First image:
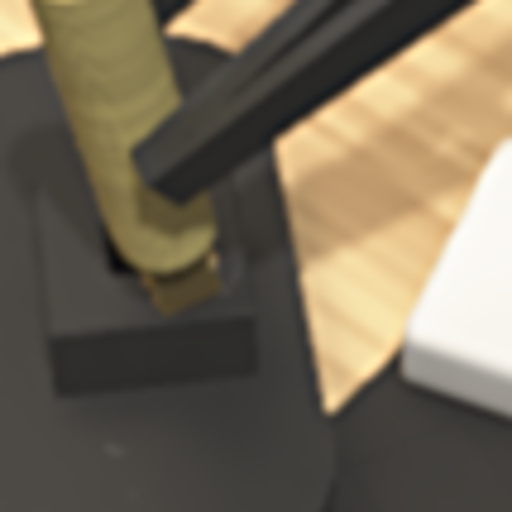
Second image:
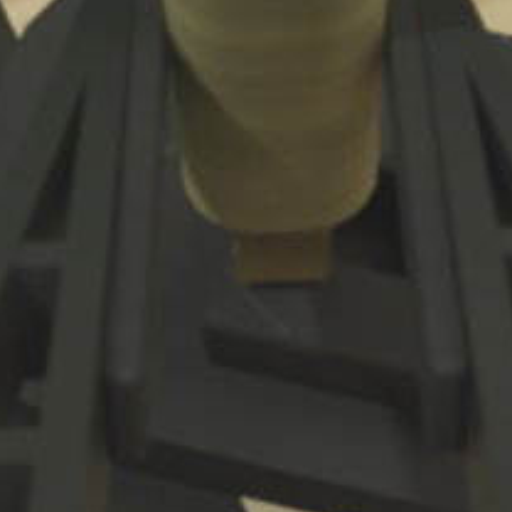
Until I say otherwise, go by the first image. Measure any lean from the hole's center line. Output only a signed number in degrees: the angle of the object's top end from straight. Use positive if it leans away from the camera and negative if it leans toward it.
-2
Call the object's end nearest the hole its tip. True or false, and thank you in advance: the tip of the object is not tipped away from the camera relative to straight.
False
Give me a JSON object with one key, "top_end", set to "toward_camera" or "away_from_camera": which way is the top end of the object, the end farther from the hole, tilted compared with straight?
{"top_end": "toward_camera"}
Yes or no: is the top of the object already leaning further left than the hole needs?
yes
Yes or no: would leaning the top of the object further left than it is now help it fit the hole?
no
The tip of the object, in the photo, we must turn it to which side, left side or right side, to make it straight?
left
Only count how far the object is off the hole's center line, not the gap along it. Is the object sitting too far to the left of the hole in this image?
No
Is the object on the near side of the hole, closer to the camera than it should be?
Yes
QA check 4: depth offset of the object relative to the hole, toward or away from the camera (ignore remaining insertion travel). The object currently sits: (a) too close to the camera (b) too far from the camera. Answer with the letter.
a
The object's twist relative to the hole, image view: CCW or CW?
CCW
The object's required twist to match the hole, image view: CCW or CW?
CW
